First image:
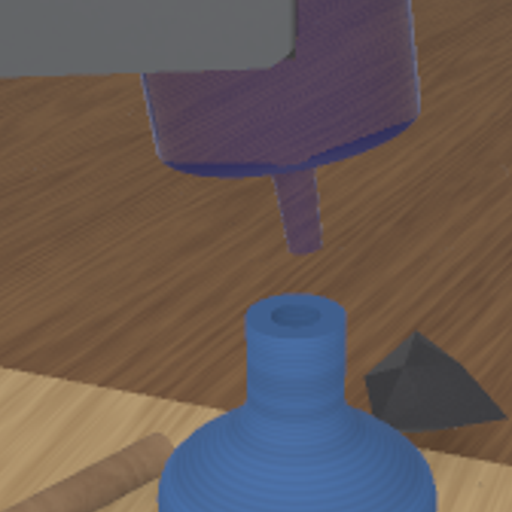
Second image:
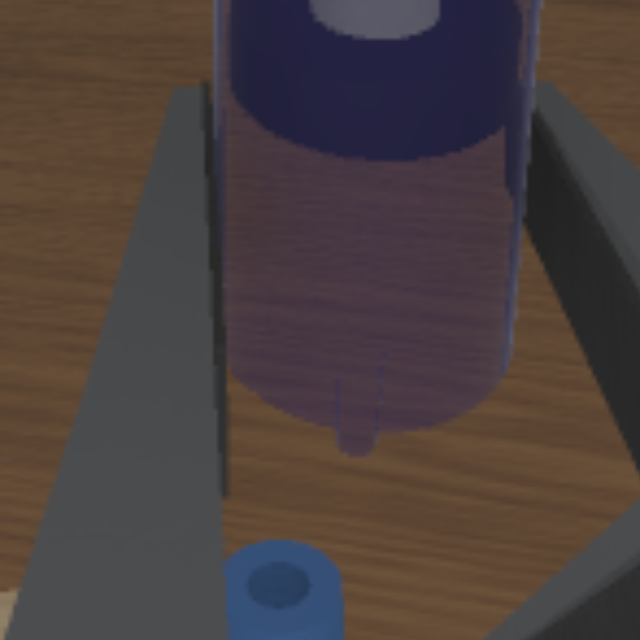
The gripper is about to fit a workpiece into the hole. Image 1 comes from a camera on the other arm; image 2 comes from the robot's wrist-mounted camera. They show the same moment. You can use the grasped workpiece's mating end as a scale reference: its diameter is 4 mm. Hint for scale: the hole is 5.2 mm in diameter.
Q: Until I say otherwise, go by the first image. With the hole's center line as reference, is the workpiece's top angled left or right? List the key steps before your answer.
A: Tip at (305,246)
10 mm back along its center line: (289,145)
If it were straight, that would be at (305,142)
The difference has a component of 16.4 px left
At about 11.31 px/mm, that's 16.4 / 11.31 = 1.5 mm
Its top leans asin(1.5 / 10) = 9° that way, so its tip points right
Answer: Left
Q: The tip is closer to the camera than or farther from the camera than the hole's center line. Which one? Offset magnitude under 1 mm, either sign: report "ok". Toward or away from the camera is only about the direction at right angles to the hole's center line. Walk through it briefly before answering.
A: The first image: tip at (305,246), hole at (295,315)
The second image: tip at (355,442), hole at (278,584)
Let g be the gap along the axis, d the offset away from the first image's camera, and s the offset to the right in the first image
s ≈ 0.9 mm
In the first image it looks 6.4 mm out along the axis: 0.89 g + 0.45 d = 6.4
In the second image it looks 6.9 mm across the axis (right is positive): -0.97 d - 0.25 s = 6.9
Solving: g = 10.9 mm, d = -7.3 mm
Answer: Closer
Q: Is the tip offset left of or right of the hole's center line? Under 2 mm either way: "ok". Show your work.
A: Tip at (305,246), hole at (295,315)
Gap along the axis ≈ 10.8 mm
Pushed straight in, it lands at (305,349)
Its miss has a component of 9.3 px right
Scale that way ≈ 10.03 px/mm
Offset = 9.3 / 10.03 = 0.9 mm
Answer: ok
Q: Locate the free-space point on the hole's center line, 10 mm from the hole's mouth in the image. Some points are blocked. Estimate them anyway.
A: (295,224)
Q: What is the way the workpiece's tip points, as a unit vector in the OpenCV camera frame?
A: [0.20, 0.85, 0.50]
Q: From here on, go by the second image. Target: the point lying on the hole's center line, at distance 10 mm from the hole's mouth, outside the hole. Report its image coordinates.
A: (272,476)
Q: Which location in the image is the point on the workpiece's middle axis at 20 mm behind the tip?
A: (364,236)
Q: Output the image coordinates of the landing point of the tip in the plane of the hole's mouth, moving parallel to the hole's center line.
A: (360,557)
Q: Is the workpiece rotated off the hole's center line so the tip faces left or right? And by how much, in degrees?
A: 3° left
